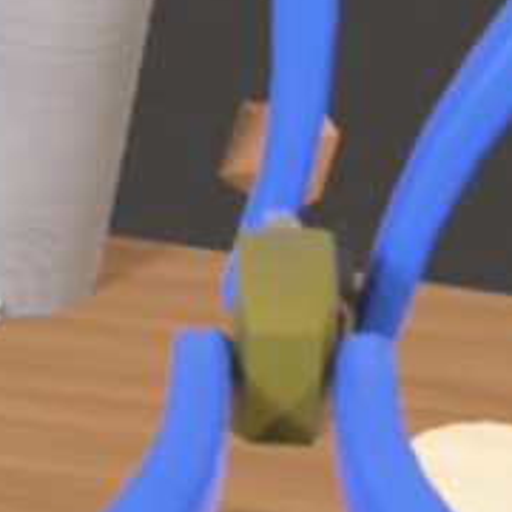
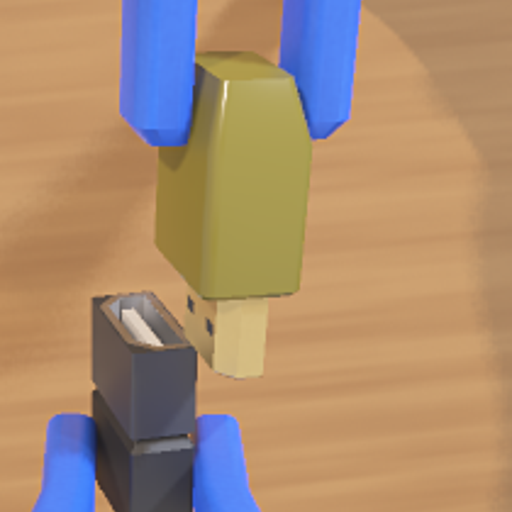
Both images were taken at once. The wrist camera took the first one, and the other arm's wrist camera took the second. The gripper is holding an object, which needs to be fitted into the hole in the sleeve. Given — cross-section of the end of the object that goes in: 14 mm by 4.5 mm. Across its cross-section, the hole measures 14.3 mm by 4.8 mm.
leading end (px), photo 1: (282, 268)
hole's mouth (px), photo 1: (322, 355)
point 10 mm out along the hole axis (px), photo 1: (326, 395)
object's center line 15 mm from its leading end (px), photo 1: (282, 325)
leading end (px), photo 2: (218, 352)
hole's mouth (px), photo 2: (142, 321)
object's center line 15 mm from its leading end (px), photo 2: (227, 212)
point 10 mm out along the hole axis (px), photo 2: (143, 233)
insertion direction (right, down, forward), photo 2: [0.00, 0.89, 0.45]
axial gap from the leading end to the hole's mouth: 0.3 mm
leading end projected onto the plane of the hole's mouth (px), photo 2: (218, 355)
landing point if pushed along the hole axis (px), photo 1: (282, 267)
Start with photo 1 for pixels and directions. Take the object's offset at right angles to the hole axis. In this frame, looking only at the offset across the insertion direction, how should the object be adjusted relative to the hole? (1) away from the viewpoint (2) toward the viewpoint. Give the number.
1
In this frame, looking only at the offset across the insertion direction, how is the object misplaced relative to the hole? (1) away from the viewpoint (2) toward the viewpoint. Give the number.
2
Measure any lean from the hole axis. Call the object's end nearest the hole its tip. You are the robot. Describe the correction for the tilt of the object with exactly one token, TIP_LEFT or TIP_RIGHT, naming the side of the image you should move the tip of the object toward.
TIP_LEFT
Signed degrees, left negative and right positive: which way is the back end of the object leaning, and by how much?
-2°
